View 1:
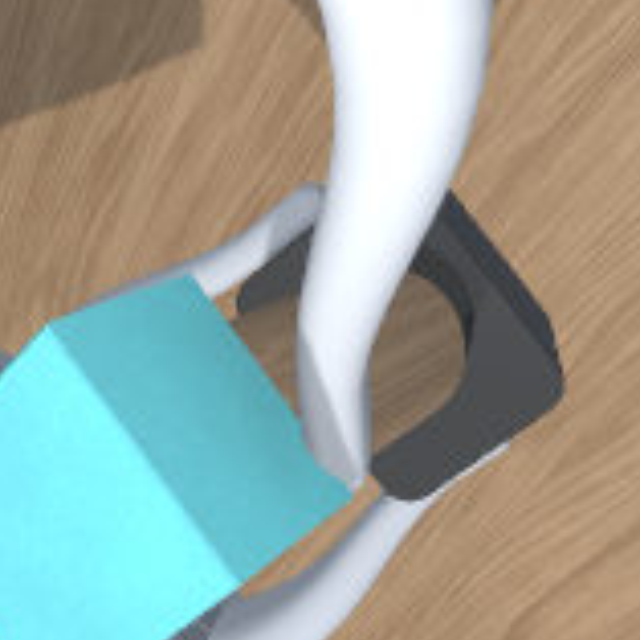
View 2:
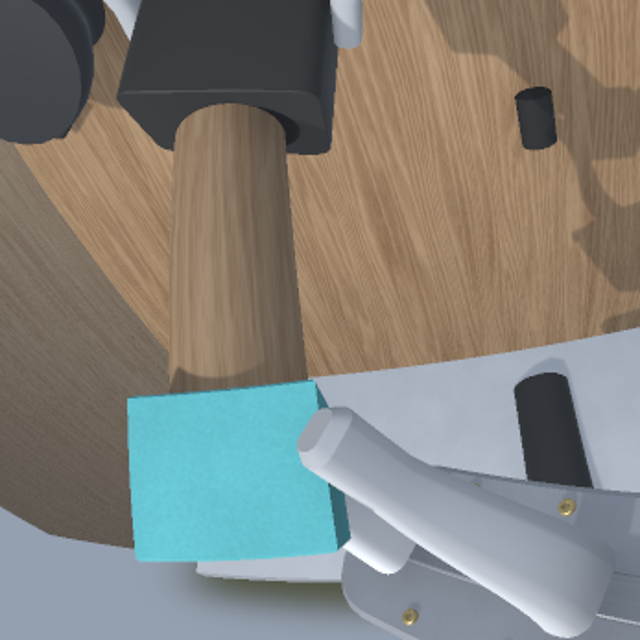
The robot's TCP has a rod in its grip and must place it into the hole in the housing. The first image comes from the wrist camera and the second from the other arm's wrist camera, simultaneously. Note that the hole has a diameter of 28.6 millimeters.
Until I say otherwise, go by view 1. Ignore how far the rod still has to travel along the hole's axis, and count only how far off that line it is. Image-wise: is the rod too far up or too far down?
Too far down
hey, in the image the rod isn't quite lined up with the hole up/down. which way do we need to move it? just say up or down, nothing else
up
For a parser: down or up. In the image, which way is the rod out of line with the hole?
down
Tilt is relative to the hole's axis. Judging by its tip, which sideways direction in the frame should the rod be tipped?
Left
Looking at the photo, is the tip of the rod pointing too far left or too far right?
It's pointing too far right.
